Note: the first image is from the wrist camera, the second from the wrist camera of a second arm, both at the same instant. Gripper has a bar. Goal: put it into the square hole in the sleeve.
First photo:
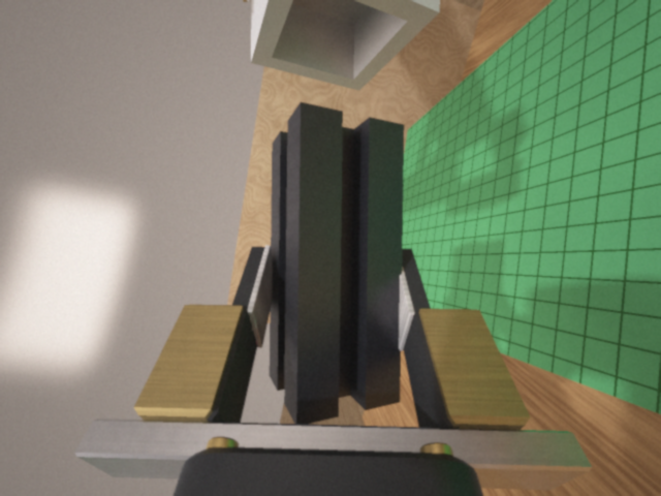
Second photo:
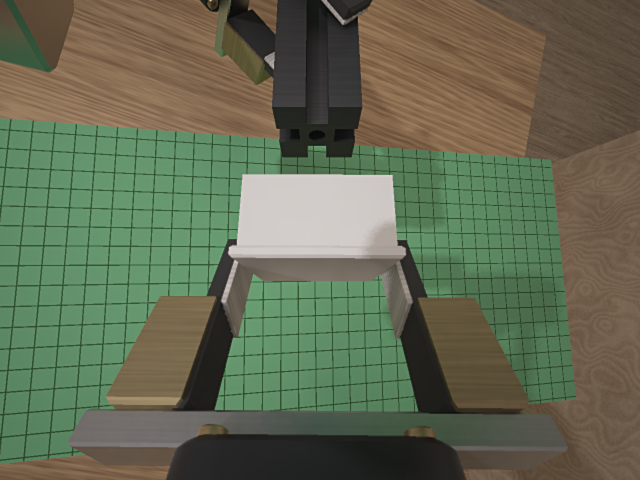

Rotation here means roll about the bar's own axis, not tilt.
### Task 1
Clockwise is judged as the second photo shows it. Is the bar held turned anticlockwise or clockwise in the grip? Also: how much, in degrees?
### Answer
Anticlockwise, 24°
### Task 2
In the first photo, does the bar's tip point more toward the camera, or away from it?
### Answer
Away
